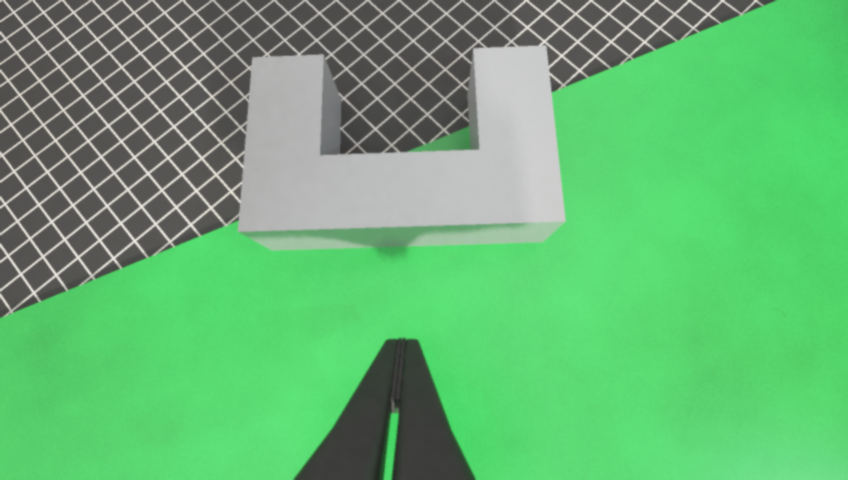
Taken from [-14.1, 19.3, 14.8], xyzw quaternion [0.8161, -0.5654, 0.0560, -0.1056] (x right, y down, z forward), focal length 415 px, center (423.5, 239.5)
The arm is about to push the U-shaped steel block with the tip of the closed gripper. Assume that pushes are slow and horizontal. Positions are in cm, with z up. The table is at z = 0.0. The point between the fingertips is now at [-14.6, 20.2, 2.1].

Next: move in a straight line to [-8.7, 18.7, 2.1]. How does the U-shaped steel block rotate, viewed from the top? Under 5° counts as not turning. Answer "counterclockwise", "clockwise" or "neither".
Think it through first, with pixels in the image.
The push goes from [402, 343] to [510, 186].
In the image, it goes mostly up.
The center of mass is at [402, 167]. Projected to the push's height, it's at [400, 157].
The push's line passes right of the center of mass.
Pushing up, right of the center of mass, turns it counterclockwise.
Answer: counterclockwise
